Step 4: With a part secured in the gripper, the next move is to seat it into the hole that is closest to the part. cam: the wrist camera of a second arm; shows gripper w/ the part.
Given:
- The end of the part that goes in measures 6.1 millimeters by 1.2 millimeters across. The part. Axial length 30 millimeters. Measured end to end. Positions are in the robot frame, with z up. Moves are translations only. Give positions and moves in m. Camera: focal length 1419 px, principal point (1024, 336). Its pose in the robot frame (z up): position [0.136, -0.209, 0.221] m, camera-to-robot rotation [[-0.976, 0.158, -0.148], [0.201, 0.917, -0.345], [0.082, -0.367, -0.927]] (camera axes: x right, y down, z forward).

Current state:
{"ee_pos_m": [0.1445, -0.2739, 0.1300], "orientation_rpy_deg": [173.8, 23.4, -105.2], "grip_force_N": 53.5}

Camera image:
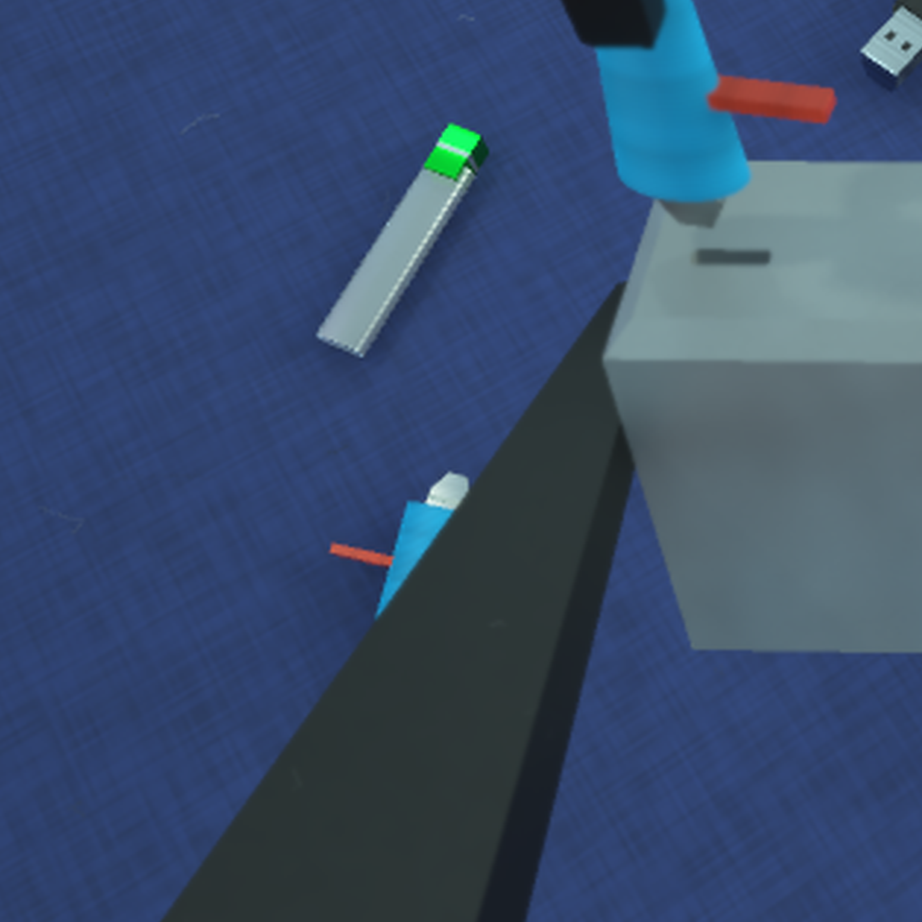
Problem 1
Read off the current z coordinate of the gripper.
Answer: 0.1300 m
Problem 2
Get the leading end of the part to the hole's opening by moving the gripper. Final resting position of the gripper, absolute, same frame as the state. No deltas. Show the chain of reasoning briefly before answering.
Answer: Now at [0.1445, -0.2739, 0.1300]
Move by [-0.0024, 0.0030, -0.0014]
x: 0.1445 - 0.0024 = 0.1421
y: -0.2739 + 0.0030 = -0.2709
z: 0.1300 - 0.0014 = 0.1286
=> [0.1421, -0.2709, 0.1286]
